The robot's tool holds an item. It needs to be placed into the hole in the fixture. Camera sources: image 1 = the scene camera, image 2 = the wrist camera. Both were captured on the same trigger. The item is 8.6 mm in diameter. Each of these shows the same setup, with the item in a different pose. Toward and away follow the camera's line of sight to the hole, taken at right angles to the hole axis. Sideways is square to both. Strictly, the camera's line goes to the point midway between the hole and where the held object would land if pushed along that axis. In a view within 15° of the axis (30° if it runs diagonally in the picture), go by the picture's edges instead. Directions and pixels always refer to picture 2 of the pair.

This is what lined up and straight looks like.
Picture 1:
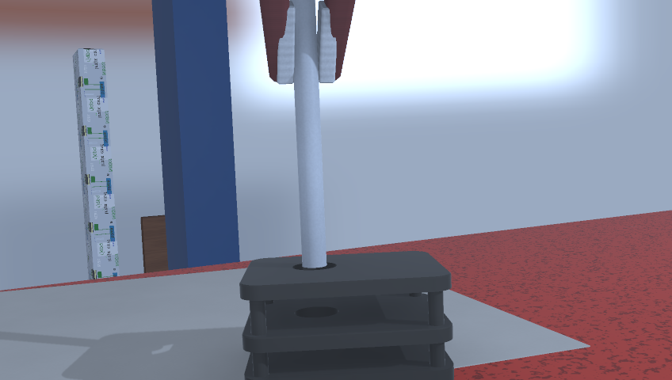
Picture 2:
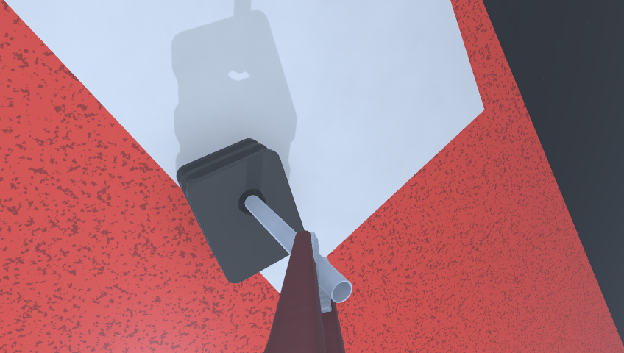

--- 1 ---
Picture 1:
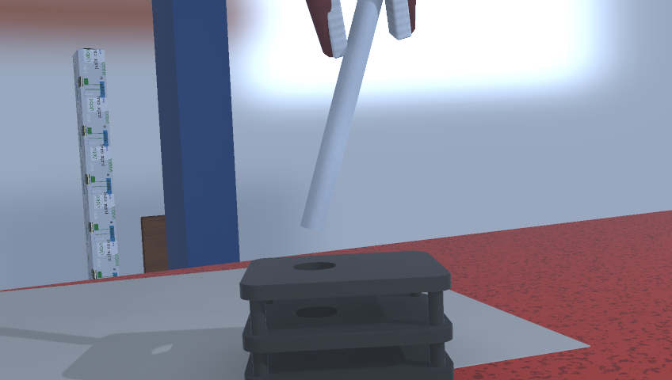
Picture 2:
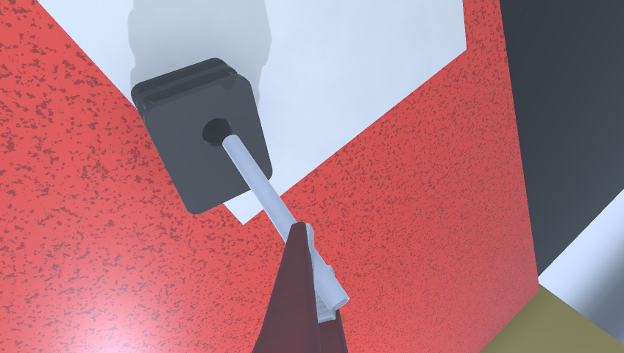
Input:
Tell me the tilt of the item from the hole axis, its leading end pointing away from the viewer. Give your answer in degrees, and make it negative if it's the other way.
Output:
-16
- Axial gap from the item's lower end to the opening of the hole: 13.2 mm

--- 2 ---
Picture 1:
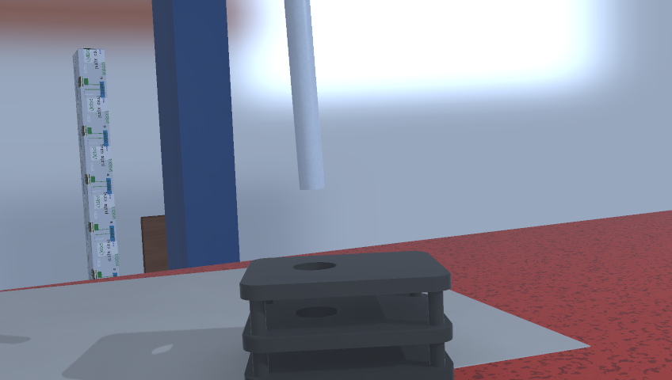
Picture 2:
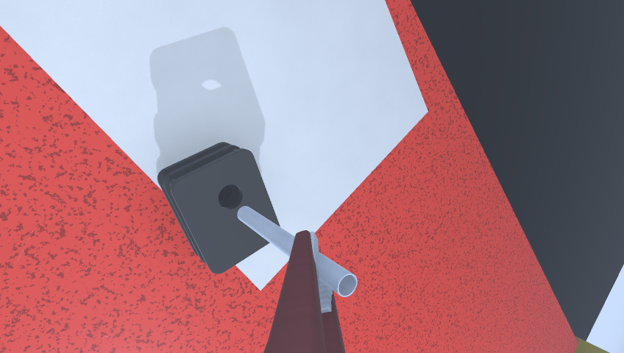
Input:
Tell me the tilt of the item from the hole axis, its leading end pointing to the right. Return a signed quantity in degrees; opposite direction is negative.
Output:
3
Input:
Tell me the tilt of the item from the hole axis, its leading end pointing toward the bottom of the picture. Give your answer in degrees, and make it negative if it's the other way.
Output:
1
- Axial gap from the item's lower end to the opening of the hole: 27.8 mm

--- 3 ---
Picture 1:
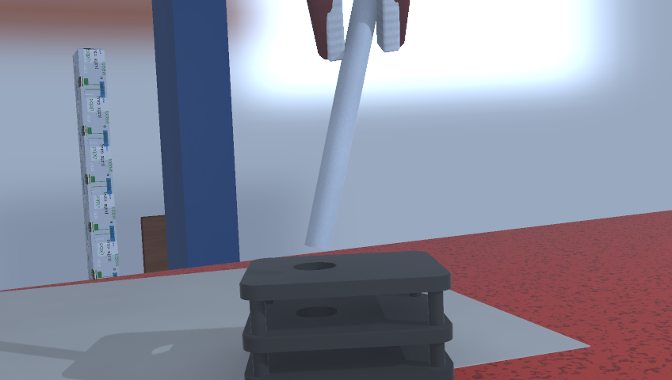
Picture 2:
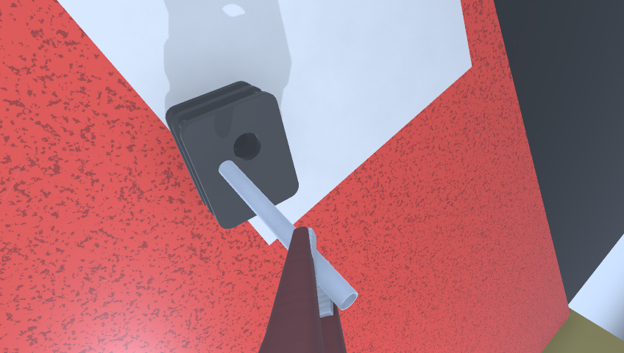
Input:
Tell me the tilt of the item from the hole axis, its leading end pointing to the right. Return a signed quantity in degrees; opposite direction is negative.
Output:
-7
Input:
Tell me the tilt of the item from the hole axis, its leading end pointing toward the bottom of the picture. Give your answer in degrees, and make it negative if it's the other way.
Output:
-13
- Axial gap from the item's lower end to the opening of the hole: 9.1 mm
